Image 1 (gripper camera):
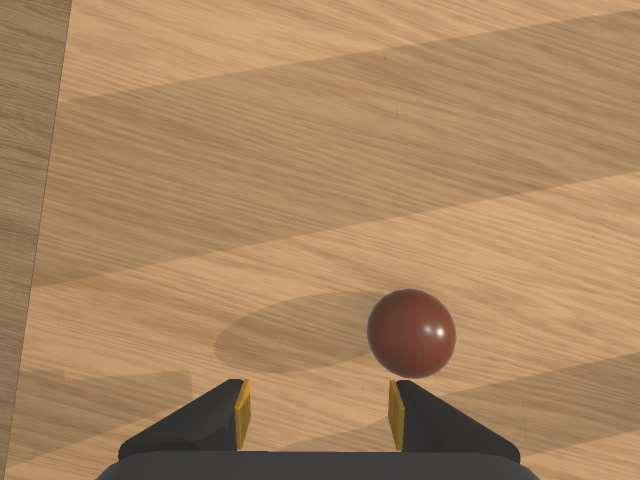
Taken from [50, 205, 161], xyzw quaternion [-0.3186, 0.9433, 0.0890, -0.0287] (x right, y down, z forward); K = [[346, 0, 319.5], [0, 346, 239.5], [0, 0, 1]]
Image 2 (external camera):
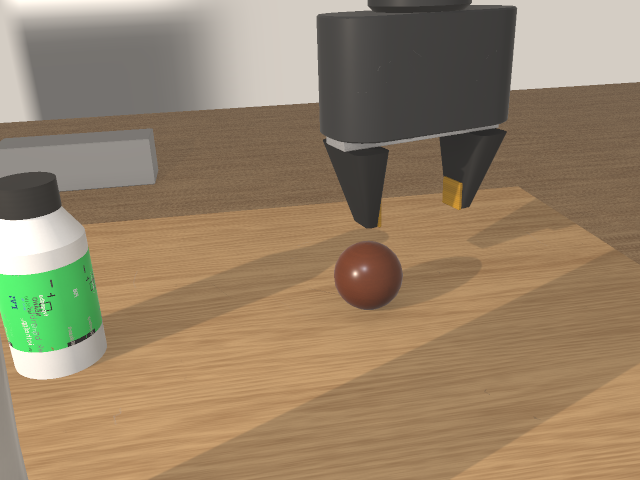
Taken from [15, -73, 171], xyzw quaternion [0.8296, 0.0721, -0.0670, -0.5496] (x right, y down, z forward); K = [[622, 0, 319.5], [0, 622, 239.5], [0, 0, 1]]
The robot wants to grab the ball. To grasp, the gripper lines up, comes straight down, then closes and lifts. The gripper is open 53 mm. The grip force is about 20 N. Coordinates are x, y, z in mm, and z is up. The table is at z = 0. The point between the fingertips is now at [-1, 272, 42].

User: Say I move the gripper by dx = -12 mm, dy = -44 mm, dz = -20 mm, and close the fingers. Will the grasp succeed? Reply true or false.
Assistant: true
